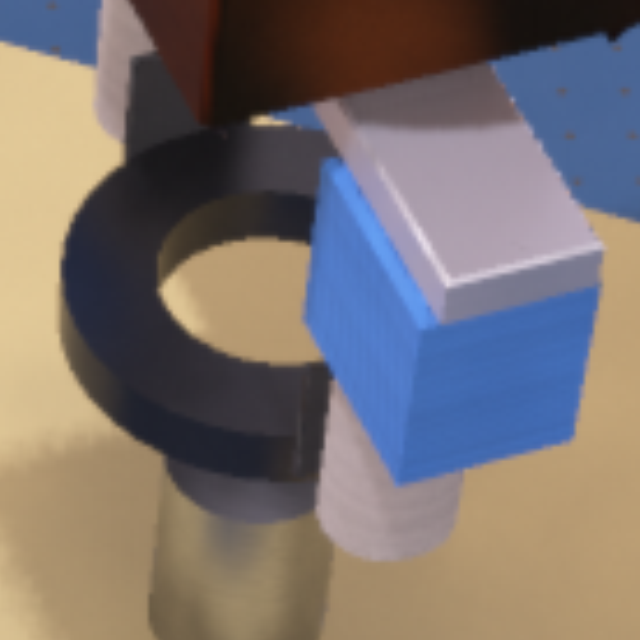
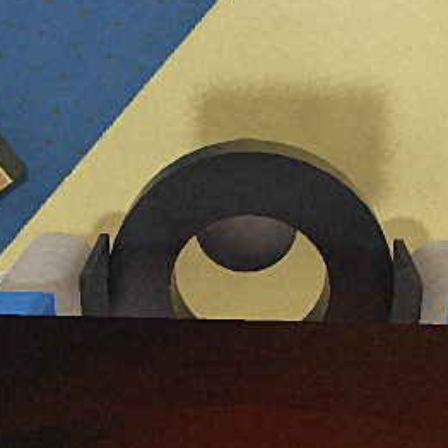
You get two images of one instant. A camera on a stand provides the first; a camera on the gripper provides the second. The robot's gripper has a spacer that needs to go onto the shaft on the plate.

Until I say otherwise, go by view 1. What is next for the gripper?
It's lined up and straight, so guide it straight on.
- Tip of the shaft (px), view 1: (254, 455)
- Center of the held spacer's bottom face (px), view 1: (271, 324)
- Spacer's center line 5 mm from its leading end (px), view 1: (274, 291)
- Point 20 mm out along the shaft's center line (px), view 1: (269, 329)
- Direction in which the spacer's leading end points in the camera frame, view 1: [-0.04, 0.63, 0.78]
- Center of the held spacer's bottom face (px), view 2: (250, 270)
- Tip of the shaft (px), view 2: (245, 224)
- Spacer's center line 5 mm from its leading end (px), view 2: (249, 283)
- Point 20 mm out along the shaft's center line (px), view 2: (244, 268)
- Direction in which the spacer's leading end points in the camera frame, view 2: [0.04, -0.31, 0.95]
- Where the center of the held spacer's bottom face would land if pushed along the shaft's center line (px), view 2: (250, 228)
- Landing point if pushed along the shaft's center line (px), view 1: (256, 447)
